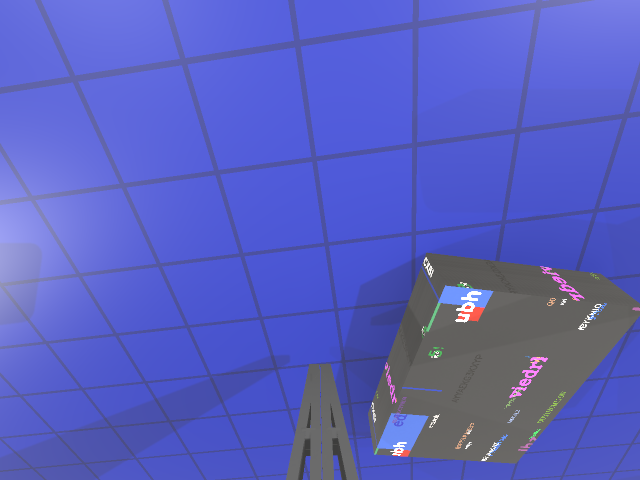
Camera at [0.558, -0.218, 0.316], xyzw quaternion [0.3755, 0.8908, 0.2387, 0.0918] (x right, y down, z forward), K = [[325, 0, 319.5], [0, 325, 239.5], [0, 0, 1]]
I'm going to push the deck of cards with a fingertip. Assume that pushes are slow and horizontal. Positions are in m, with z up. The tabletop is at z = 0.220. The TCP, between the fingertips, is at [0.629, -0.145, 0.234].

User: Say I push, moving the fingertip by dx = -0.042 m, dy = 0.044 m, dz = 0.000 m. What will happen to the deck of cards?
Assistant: It slides, and turns clockwise by about 15° (seen from above).

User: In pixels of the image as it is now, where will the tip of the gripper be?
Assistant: [480, 366]

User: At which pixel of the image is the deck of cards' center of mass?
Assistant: [477, 372]
